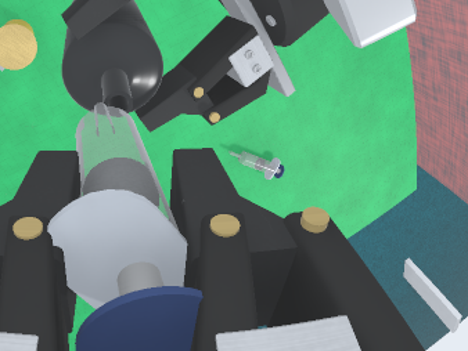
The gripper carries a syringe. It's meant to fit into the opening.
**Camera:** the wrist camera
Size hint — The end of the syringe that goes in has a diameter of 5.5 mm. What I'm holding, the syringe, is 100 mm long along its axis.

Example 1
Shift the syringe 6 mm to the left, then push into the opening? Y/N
No. That move goes the wrong way. Tilt the syringe's back end 3° to the left and 8° further from the camera, pivoting on its tip. Move the syringe 6 mm to the right. Then slide it straight in.
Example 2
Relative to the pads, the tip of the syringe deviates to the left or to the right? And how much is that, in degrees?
left, 7°
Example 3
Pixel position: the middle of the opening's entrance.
(118, 104)
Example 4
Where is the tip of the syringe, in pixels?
(100, 108)
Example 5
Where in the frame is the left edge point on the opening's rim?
(108, 106)
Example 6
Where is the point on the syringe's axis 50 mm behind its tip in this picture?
(116, 178)
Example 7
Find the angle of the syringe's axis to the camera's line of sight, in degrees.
20°
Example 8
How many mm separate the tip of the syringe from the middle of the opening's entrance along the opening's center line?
1 mm
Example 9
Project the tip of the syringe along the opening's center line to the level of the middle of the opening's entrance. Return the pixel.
(100, 107)
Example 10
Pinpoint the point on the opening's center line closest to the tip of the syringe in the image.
(118, 106)
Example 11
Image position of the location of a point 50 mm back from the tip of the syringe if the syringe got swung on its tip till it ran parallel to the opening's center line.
(107, 202)
